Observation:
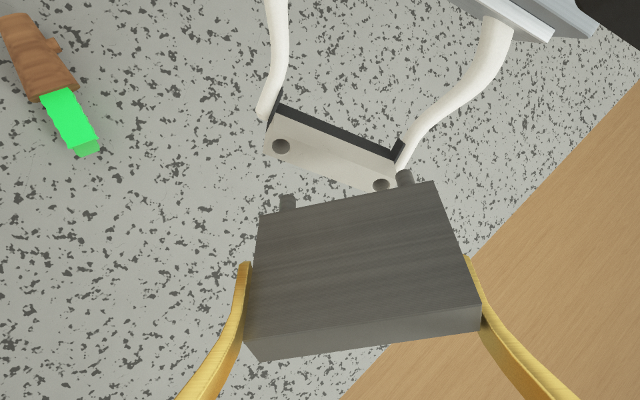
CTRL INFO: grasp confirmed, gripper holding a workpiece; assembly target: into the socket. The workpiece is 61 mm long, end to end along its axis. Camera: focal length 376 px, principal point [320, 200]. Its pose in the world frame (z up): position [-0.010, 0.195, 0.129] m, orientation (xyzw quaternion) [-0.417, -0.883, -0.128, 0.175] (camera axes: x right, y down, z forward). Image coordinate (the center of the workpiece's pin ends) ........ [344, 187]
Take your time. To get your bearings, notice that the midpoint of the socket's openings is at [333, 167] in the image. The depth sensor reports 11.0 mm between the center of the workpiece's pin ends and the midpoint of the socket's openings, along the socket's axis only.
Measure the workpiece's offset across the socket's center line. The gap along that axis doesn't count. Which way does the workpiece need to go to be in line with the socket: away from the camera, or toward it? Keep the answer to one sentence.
It needs to go toward the camera.
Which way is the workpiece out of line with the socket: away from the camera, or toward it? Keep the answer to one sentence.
It is out of line away from the camera.
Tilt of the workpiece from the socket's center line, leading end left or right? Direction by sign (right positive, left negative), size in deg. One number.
0
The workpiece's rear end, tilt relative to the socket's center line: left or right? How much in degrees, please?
0°
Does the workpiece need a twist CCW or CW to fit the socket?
It needs a 40° twist CW.
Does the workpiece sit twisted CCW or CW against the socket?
It sits twisted 40° CCW.
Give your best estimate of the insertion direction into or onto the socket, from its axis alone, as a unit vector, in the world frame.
[-0.65, -0.15, -0.74]
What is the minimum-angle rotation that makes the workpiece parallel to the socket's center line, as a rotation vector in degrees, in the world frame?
[0, 0, 0]
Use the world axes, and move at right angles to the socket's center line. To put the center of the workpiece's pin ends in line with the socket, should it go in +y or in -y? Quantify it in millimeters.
3.6 mm -y
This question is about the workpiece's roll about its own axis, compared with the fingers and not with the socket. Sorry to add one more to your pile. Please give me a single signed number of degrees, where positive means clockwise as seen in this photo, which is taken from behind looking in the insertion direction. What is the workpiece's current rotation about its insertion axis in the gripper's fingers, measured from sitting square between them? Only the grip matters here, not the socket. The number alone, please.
-13
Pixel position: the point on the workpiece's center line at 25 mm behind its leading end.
[349, 235]
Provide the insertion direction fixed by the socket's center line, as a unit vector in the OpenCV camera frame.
[-0.02, -0.66, 0.75]
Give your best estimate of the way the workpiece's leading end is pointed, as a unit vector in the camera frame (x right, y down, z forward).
[-0.02, -0.66, 0.75]
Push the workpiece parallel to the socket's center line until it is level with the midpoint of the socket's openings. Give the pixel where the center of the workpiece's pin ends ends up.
[342, 170]
